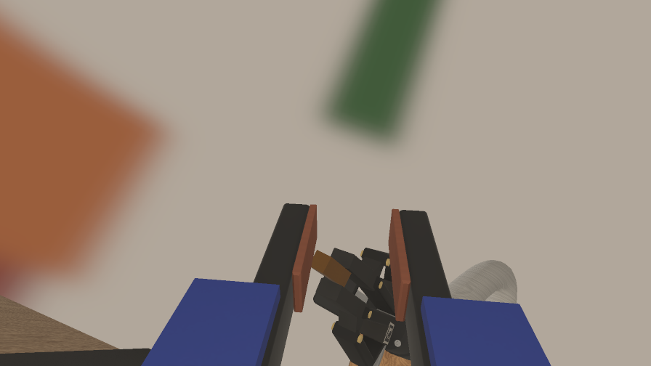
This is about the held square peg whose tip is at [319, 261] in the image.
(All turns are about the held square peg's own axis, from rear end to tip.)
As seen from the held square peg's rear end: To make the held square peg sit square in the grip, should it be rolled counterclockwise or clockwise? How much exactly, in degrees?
6° clockwise
